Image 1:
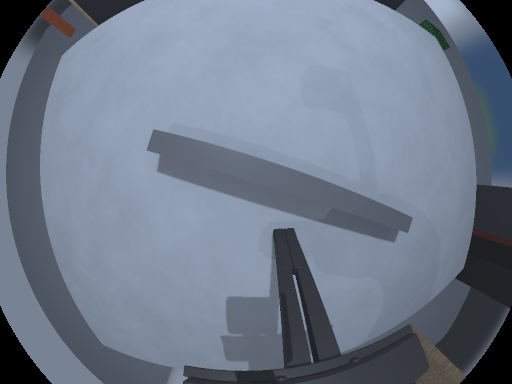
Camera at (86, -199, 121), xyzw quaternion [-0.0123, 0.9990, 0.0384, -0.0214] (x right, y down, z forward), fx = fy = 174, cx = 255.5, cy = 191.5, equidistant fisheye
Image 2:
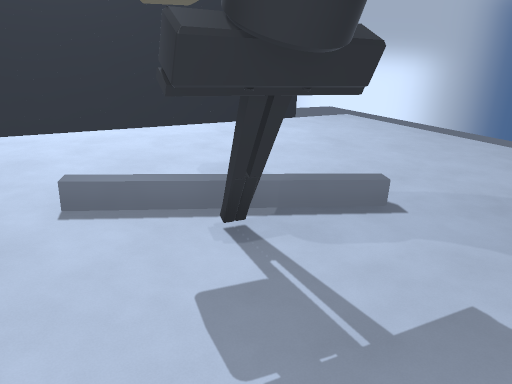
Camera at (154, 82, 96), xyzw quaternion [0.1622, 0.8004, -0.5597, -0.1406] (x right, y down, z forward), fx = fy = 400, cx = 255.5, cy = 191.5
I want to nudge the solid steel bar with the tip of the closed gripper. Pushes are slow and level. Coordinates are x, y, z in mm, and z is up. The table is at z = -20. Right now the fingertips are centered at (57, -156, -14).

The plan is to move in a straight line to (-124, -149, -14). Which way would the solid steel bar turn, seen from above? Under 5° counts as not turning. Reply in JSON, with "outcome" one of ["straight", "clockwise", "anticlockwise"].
{"outcome": "straight"}
